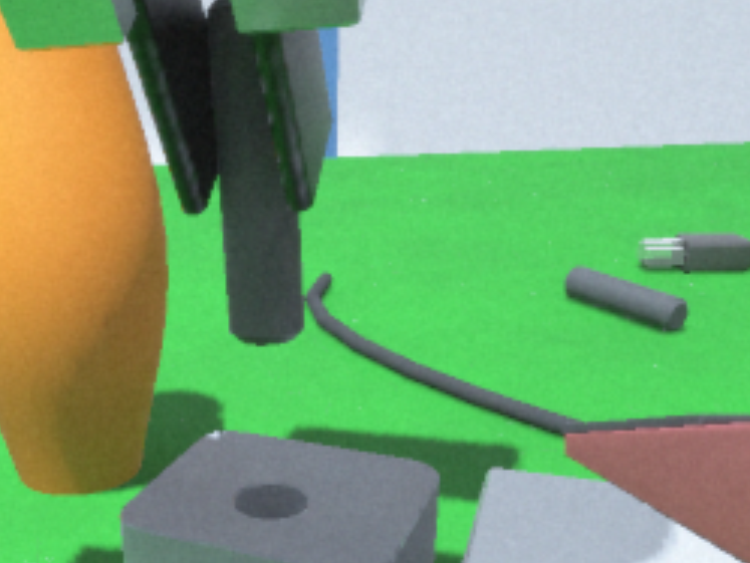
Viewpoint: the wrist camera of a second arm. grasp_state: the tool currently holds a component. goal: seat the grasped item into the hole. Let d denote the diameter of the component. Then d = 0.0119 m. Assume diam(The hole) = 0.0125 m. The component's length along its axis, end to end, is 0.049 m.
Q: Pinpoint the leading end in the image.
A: x=267, y=339

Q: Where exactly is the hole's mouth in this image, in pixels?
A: x=271, y=499

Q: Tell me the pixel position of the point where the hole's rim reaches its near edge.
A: x=271, y=517

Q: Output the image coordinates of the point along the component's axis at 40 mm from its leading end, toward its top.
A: x=251, y=64

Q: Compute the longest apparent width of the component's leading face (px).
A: 54 px

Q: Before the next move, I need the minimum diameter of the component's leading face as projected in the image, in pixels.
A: 12 px

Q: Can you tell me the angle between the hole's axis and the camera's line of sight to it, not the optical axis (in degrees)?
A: 61°

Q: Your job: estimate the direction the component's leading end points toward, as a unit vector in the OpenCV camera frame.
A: [0.06, 0.93, 0.35]

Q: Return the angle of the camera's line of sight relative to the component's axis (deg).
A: 77°

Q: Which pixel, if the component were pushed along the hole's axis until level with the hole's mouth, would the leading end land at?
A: x=270, y=495

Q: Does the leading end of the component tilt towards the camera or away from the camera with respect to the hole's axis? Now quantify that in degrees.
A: Towards, 6°

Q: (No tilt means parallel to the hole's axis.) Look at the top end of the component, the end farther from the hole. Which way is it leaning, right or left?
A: Left

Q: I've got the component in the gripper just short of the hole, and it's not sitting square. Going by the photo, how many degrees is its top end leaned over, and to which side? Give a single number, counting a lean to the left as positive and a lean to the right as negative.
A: 2°
